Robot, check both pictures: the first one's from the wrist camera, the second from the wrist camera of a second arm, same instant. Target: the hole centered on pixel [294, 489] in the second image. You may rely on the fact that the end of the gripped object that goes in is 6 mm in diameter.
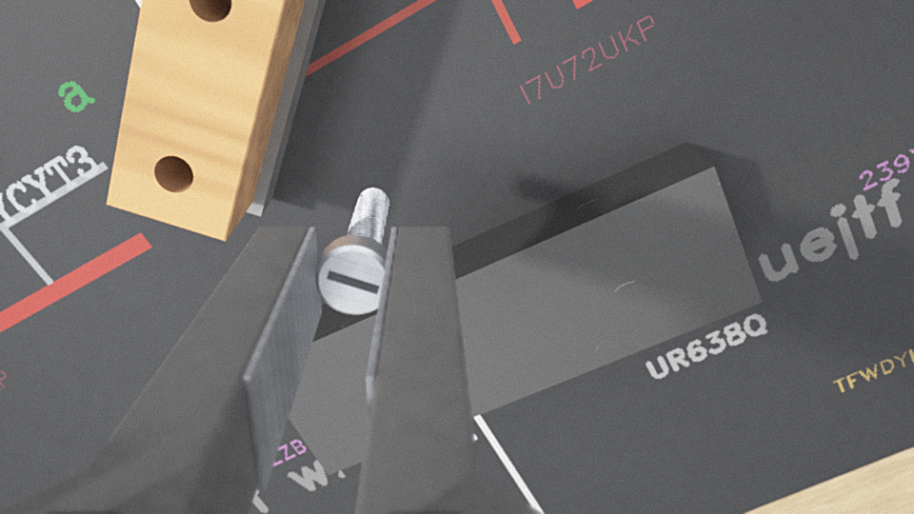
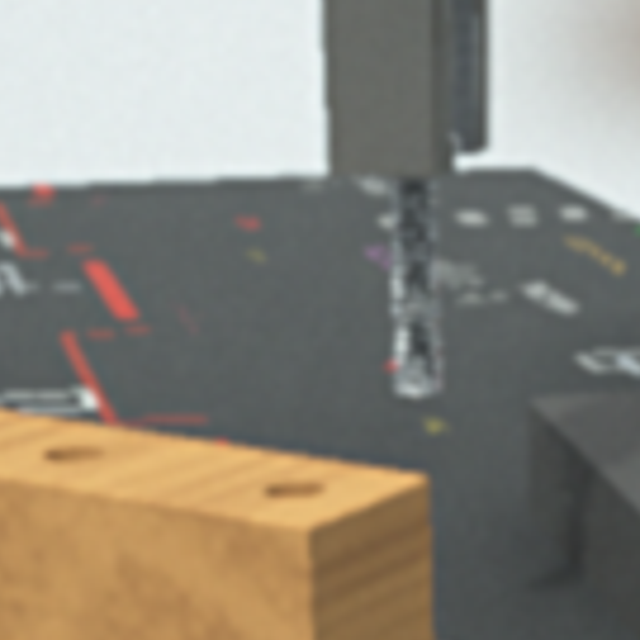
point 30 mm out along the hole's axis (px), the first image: (108, 233)
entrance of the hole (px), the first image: (173, 174)
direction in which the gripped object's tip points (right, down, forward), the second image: [-0.02, 0.97, 0.24]
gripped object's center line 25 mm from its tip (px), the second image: (414, 207)
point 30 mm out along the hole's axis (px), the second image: (285, 241)
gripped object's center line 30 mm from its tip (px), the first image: (356, 268)
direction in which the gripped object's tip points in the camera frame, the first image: [0.00, -0.41, 0.91]
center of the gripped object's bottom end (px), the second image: (418, 390)
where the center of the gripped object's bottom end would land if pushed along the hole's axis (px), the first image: (375, 196)
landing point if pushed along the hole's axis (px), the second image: (419, 413)

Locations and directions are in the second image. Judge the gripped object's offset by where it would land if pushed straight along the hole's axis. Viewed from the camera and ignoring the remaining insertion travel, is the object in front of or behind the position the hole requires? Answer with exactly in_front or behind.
behind

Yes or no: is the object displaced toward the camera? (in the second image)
No
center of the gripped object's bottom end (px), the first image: (373, 201)

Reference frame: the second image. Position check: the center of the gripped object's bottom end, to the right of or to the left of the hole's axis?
right

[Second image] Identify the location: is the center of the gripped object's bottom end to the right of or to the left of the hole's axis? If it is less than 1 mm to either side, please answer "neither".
right
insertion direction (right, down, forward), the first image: [0.00, -0.41, 0.91]

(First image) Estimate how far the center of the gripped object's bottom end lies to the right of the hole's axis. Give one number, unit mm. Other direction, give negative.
38.6

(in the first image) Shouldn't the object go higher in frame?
Yes

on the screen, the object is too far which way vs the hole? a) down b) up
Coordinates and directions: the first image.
a
